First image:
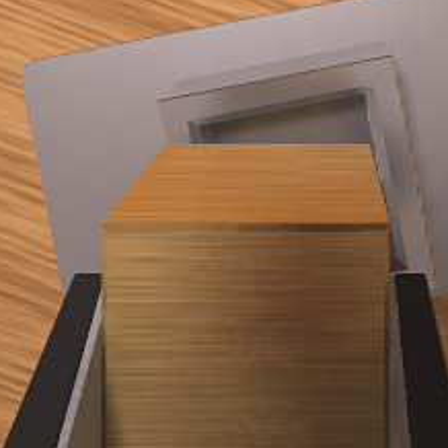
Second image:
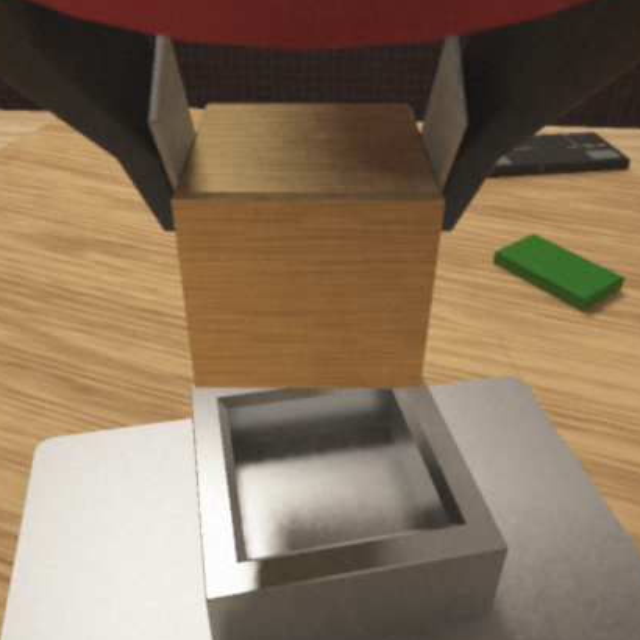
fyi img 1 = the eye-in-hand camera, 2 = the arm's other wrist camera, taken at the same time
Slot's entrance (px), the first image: (298, 195)
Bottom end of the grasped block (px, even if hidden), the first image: (267, 244)
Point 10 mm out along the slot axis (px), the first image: (296, 213)
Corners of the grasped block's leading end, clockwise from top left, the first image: (170, 147), (364, 147), (364, 340), (170, 340)
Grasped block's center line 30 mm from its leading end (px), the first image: (248, 350)
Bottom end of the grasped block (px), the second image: (307, 323)
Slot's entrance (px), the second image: (328, 454)
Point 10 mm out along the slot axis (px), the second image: (329, 418)
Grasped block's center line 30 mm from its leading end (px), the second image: (308, 166)
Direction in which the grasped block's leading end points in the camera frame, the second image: [0.00, 0.82, 0.57]
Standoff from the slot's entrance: 30.6 mm
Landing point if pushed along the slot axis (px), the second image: (307, 443)
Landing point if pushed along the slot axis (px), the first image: (278, 181)
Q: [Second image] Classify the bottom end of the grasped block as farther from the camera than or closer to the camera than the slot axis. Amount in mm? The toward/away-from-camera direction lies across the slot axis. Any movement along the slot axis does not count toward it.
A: Farther, 2.9 mm
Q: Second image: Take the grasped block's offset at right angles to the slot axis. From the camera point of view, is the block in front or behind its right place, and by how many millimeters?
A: Behind, 2.9 mm
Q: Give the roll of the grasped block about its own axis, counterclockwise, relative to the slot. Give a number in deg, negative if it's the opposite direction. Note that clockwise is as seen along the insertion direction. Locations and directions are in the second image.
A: -11
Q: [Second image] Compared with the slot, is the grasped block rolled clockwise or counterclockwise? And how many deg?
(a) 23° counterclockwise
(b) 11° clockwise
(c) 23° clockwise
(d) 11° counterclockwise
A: b
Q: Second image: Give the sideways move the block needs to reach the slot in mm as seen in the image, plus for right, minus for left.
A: +4.3 mm
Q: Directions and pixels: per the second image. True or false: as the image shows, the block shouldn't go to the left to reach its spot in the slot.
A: True
